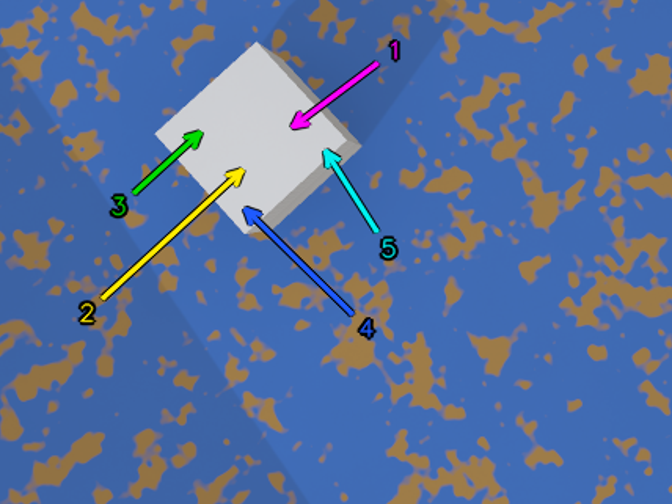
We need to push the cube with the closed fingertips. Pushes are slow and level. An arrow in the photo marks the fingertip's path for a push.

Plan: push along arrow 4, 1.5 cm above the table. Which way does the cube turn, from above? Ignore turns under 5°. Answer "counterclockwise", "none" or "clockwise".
clockwise
